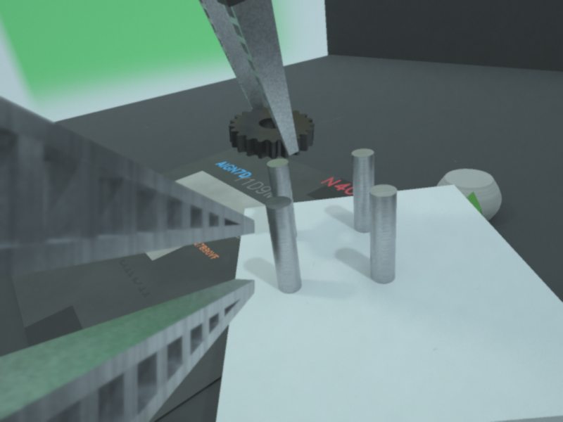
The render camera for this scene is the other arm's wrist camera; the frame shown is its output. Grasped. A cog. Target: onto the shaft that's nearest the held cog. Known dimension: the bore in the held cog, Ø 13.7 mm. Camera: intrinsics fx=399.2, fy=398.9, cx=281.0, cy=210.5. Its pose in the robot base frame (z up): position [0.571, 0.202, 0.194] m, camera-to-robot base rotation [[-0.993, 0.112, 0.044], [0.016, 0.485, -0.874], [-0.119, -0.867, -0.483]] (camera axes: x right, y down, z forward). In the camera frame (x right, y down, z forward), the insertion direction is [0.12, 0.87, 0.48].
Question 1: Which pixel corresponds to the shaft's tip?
(277, 162)
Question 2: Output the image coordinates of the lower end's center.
(271, 139)
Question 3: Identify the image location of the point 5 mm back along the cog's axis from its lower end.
(271, 130)
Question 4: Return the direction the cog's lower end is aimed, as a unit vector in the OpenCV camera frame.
[-0.01, 0.81, 0.59]
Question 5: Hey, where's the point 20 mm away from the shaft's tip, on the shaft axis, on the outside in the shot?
(273, 128)
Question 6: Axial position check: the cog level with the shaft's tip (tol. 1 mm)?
no
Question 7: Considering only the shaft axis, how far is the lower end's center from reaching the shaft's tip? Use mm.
14.4 mm
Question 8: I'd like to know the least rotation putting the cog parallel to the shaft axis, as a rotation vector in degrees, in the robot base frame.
[7, 7, 0]
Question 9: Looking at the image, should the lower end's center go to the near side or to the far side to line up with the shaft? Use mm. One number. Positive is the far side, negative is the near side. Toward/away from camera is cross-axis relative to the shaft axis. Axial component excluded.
1.2
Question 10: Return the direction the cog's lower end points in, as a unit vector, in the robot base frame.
[0.13, -0.12, -0.98]
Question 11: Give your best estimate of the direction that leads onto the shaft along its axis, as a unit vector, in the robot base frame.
[0.00, 0.00, -1.00]
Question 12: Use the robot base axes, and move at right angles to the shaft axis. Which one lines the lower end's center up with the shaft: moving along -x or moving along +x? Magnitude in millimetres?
-x, 1.4 mm
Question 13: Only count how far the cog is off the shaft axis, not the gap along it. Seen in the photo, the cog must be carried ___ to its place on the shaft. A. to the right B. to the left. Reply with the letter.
A
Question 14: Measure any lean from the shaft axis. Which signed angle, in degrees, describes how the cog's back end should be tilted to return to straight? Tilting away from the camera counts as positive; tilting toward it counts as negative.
+7°
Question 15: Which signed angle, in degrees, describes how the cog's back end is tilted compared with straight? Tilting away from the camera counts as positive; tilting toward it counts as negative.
-7°
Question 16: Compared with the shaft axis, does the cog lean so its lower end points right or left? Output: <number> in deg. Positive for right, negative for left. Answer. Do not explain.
-7
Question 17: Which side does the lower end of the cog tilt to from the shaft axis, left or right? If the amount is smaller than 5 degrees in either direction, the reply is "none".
left
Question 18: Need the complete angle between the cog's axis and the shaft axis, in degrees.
10 degrees
